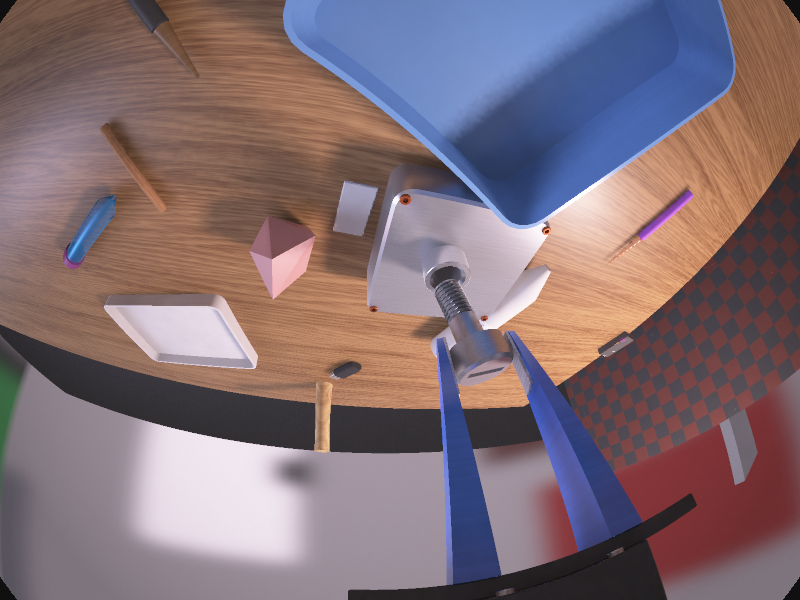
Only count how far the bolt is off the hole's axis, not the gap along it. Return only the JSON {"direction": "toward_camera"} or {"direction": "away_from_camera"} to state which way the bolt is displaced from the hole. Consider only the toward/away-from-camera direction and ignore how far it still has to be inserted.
{"direction": "away_from_camera"}
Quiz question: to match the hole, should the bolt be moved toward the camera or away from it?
Toward it
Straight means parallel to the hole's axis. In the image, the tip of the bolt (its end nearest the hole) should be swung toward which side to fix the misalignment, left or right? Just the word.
right
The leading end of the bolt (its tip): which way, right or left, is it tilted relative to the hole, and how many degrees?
Left, 12°
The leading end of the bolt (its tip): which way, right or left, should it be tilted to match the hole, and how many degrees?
Right, 12°
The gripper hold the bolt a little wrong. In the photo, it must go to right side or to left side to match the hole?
Right side
